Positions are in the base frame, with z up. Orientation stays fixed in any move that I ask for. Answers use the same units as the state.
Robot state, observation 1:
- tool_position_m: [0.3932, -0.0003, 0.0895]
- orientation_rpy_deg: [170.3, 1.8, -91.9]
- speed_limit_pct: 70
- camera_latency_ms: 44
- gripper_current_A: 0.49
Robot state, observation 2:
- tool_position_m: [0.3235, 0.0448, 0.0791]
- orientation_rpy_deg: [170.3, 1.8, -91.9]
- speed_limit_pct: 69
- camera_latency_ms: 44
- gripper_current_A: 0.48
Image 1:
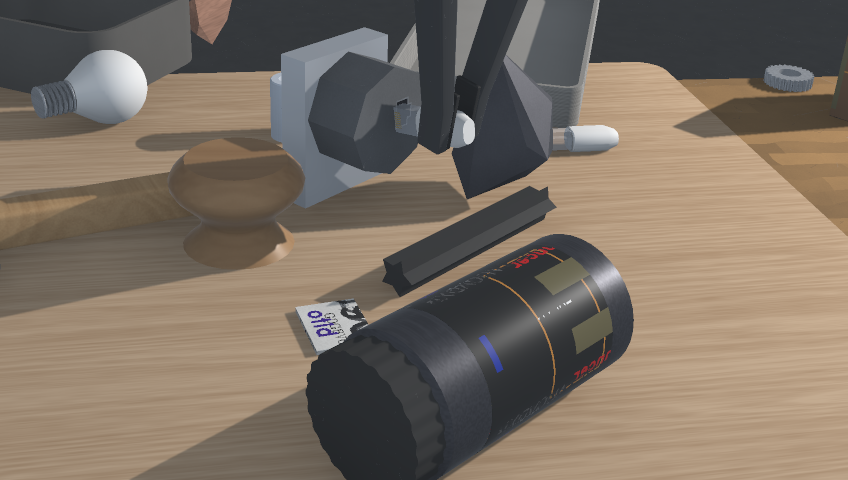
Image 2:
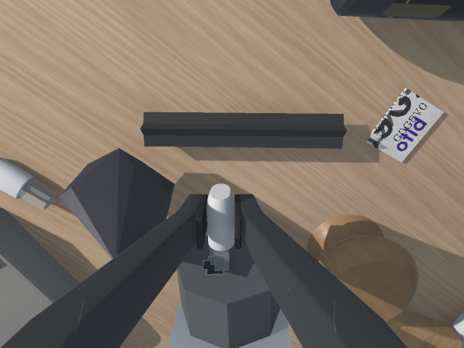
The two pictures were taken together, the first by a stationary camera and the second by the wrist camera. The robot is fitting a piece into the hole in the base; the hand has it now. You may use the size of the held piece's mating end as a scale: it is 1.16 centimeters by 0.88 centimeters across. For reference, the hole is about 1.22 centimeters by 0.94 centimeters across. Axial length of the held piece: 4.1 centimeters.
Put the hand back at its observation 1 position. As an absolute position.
[0.3932, -0.0003, 0.0895]
